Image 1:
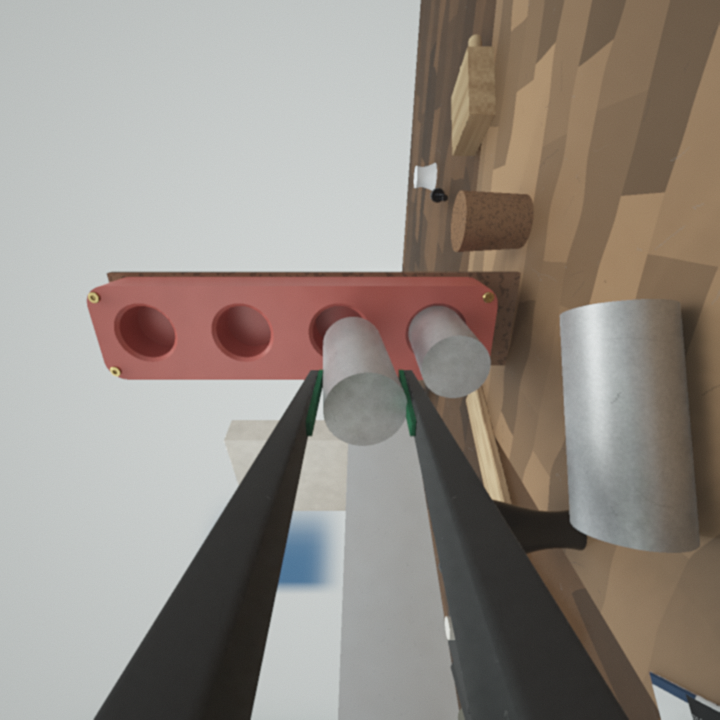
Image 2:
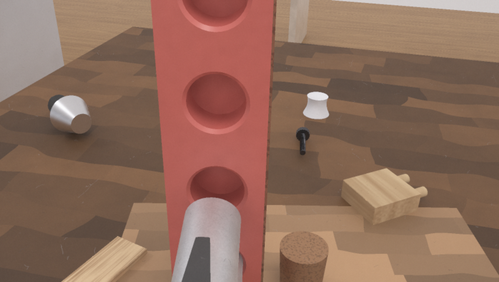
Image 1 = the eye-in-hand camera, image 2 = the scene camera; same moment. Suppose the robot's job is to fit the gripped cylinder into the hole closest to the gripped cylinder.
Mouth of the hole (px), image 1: (339, 333)
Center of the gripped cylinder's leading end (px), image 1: (352, 344)
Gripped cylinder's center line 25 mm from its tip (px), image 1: (356, 366)
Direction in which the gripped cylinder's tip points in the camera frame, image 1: [-0.09, -0.39, 0.92]
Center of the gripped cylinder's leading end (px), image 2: (212, 218)
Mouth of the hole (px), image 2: (217, 192)
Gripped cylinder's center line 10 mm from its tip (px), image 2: (210, 233)
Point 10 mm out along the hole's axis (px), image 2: (215, 203)
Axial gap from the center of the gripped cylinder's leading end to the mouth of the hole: 13.2 mm
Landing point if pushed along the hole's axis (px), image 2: (215, 203)
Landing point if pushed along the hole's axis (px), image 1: (353, 335)
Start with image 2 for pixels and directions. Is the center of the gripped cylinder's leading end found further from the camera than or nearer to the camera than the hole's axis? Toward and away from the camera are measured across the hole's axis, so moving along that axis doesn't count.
Further
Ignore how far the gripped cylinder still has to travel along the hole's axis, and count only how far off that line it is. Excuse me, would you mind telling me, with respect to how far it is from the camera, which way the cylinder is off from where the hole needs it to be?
Too far from the camera
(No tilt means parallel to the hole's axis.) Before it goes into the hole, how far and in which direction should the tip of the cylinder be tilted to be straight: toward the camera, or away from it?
5.3° away from the camera
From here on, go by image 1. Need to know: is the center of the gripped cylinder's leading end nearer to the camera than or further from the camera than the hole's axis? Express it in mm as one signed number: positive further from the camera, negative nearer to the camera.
0.2
